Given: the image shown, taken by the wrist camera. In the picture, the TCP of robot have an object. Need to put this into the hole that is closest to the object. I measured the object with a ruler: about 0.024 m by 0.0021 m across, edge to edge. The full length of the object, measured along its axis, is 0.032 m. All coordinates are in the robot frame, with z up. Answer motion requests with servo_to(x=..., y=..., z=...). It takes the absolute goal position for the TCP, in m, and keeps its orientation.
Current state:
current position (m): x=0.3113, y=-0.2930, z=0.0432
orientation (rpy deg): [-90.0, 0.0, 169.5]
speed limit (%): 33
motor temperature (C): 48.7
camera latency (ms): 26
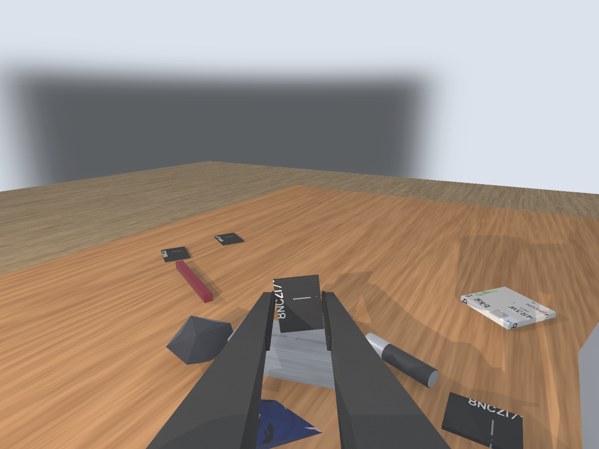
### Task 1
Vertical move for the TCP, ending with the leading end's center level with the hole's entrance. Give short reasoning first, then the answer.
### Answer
Now at x=0.3113, y=-0.2930, z=0.0432
Move by x=0.0000, y=0.0000, z=-0.0047
x: 0.3113 + 0.0000 = 0.3113
y: -0.2930 + 0.0000 = -0.2930
z: 0.0432 - 0.0047 = 0.0385
Answer: servo_to(x=0.3113, y=-0.2930, z=0.0385)
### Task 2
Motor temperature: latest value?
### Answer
48.7 C
